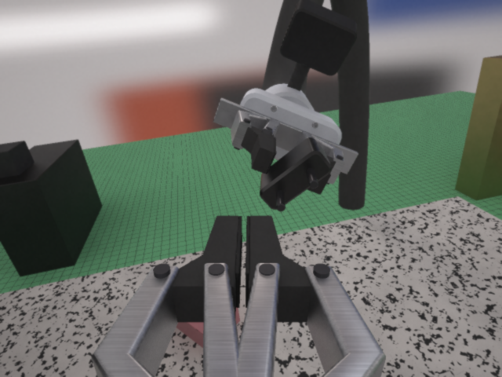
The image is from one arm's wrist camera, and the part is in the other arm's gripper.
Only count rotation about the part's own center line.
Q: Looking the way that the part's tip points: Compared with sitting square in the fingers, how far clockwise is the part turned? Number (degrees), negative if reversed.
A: -28

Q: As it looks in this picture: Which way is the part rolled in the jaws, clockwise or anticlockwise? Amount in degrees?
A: 28 degrees clockwise

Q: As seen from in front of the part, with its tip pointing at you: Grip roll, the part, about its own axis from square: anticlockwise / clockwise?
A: clockwise

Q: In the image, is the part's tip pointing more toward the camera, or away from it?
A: toward
